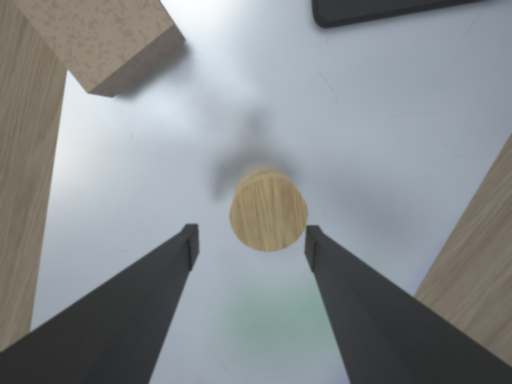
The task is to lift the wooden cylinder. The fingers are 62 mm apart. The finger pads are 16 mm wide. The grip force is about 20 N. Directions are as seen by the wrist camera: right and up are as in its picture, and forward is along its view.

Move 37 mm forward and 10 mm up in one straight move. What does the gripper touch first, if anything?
The wooden cylinder

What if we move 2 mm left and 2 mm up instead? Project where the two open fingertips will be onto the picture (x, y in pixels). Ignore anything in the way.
(196, 235) and (301, 236)

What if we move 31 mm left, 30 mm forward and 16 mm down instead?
(165, 252) and (253, 253)
